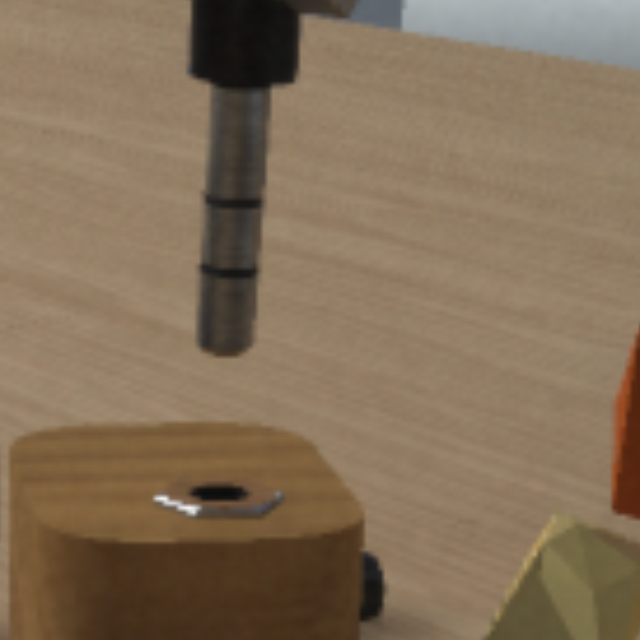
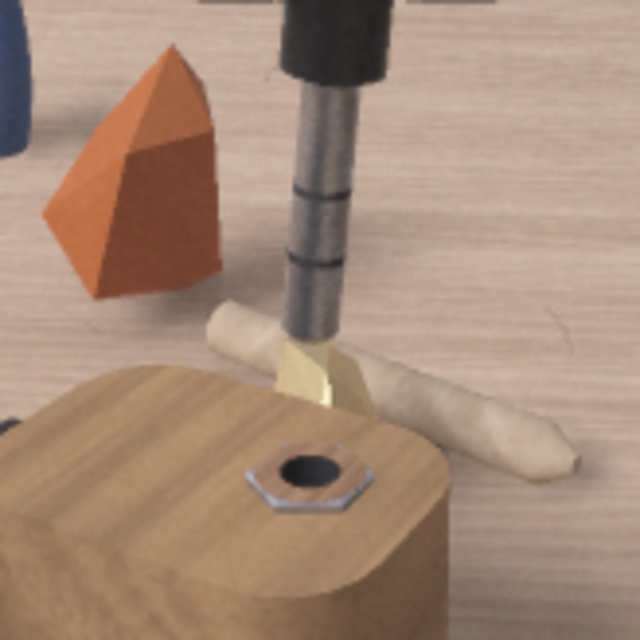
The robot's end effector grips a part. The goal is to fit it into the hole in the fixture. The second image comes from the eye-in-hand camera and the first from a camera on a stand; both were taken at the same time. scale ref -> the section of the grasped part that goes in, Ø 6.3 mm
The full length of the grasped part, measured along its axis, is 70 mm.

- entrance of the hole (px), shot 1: [219, 493]
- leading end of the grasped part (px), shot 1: [223, 351]
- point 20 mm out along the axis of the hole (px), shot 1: [223, 315]
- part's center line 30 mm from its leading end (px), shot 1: [242, 75]
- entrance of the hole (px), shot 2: [310, 471]
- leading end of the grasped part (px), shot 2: [309, 334]
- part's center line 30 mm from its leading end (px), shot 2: [332, 69]
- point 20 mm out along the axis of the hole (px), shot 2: [309, 300]
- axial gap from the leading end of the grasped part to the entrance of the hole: 16.0 mm
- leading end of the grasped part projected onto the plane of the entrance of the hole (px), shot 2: [310, 471]
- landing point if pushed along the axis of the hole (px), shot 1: [220, 493]

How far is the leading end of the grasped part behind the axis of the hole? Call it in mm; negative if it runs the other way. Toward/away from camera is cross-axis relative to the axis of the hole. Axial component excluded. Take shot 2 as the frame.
0.1

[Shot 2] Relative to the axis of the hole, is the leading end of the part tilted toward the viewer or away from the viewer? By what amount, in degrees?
away, 1.1°

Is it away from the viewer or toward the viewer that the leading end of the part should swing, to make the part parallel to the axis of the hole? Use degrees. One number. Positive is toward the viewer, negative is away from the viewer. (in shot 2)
1.1

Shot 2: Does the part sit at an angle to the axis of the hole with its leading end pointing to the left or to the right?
left

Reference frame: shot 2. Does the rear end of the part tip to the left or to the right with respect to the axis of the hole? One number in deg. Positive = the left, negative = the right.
-4.9

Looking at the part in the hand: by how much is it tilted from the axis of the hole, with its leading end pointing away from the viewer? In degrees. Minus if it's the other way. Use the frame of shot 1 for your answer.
4.4
